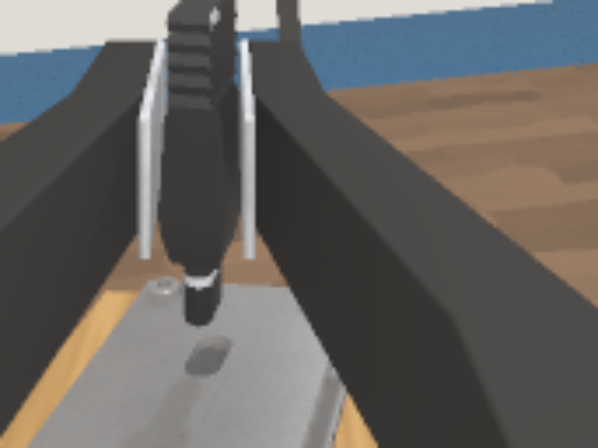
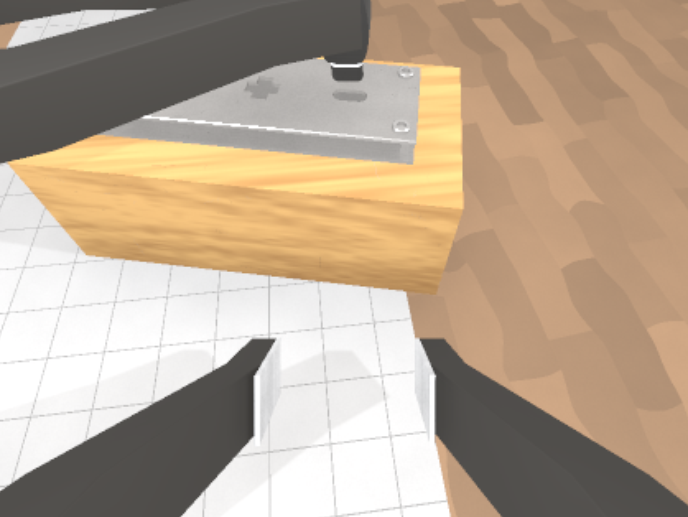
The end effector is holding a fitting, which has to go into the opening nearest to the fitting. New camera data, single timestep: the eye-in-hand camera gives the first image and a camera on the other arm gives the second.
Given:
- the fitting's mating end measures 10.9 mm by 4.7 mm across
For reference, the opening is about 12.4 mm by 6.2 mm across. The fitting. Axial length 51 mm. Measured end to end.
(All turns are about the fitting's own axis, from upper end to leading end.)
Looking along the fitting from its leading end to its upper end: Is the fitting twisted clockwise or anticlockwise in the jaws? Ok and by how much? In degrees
14° anticlockwise
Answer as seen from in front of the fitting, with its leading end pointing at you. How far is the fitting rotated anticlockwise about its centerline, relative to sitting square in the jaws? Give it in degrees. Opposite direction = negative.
14
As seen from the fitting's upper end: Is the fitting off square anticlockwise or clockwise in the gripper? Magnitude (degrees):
14° clockwise
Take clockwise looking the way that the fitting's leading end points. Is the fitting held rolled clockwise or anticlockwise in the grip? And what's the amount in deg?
14° clockwise
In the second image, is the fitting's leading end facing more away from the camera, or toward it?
away
